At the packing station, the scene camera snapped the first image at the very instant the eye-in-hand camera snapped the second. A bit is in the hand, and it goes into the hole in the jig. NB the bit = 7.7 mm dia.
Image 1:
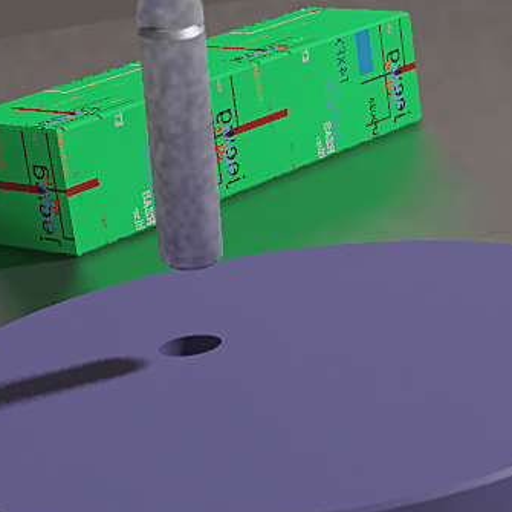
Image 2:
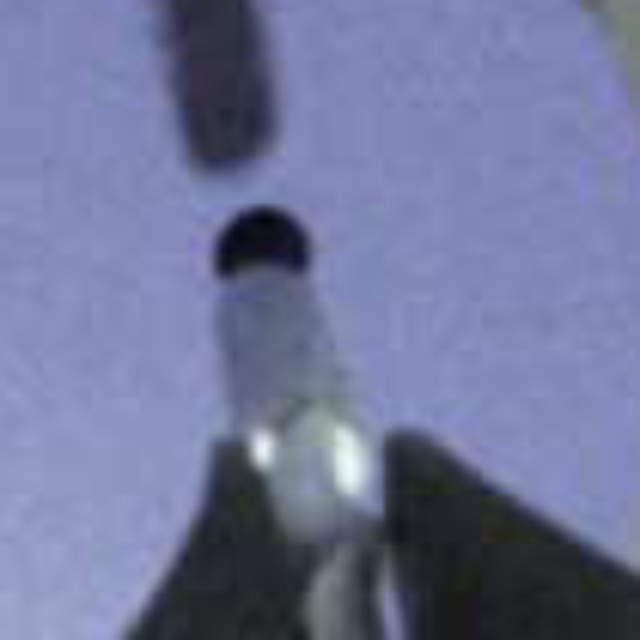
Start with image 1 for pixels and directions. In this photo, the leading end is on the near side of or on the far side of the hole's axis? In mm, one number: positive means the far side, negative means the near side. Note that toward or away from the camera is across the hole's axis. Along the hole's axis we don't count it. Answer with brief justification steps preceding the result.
Image 1: leading end at (191, 259), hole at (190, 345)
Image 2: leading end at (265, 313), hole at (263, 255)
Let g be the gap along the axis, d the offset away from image 1's camera, and s the offset to the right in image 1
s ≈ 1.8 mm
In image 1 it looks 10.2 mm out along the axis: 0.95 g + 0.31 d = 10.2
In image 2 it looks 2.9 mm out along the axis: 0.33 g + 0.76 d + 0.56 s = 2.9
Solving: g = 11.6 mm, d = -2.5 mm
Answer: -2.5
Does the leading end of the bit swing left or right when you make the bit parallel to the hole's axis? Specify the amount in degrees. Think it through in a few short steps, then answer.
Leading end at (191, 259)
30 mm back along its center line: (170, 23)
If it were straight, that would be at (154, 13)
The difference has a component of 14.4 px right
At about 8.75 px/mm, that's 14.4 / 8.75 = 1.6 mm
Its back end leans asin(1.6 / 30) = 3° that way, so its leading end points left
Answer: 3° right
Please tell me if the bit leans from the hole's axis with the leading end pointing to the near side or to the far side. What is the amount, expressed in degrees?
9° to the far side
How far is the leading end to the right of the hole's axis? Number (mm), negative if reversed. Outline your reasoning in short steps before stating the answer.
Leading end at (191, 259), hole at (190, 345)
Gap along the axis ≈ 11.6 mm
Pushed straight in, it lands at (205, 349)
Its miss has a component of 14.8 px right
Scale that way ≈ 8.22 px/mm
Offset = 14.8 / 8.22 = 1.8 mm
Answer: 1.8
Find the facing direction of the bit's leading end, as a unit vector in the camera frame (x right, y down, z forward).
[0.01, 0.89, 0.46]
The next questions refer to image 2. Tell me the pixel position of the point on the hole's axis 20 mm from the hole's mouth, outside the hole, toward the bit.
(335, 320)
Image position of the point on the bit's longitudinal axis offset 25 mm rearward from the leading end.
(297, 433)
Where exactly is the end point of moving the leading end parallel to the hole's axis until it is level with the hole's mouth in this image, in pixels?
(228, 276)
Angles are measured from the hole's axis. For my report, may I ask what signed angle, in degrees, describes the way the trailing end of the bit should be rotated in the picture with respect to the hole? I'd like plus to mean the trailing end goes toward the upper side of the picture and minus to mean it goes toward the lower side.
+2°
